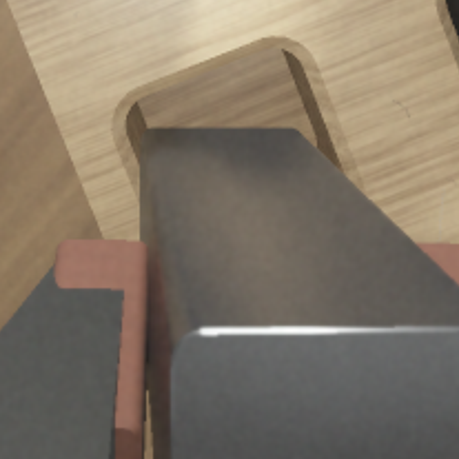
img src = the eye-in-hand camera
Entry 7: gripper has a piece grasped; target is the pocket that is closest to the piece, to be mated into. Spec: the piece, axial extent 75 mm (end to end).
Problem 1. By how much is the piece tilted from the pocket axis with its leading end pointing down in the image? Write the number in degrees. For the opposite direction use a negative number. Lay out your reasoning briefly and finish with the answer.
Leading end at x=221, y=208
50 mm back along its center line: x=280, y=349
If it were straight, that would be at x=248, y=363
The difference has a component of 13.7 px up in the image
At about 12.27 px/mm, that's 13.7 / 12.27 = 1.1 mm
Its back end leans asin(1.1 / 50) = 1° that way, so its leading end points down in the image
Final answer: 1
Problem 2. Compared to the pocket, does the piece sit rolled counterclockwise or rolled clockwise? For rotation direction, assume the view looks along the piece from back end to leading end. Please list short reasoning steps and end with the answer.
Across its leading end, its midline runs from x=139, y=208 to x=302, y=207
Matched to the pocket, that would run from x=145, y=238 to x=296, y=177
So it's rolled about 22° clockwise
Final answer: Clockwise
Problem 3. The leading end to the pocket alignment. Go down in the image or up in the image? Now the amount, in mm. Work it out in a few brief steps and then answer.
Leading end at x=221, y=208, pocket at x=239, y=162
Gap along the axis ≈ 8.7 mm
Pushed straight in, it lands at x=218, y=191
Its miss has a component of 28.8 px down in the image
Scale that way ≈ 7.52 px/mm
Offset = 28.8 / 7.52 = 3.8 mm
Final answer: 3.8 mm up
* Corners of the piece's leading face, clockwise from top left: x=140, y=126, x=303, y=127, x=300, y=288, x=138, y=289
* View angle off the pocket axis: 12°
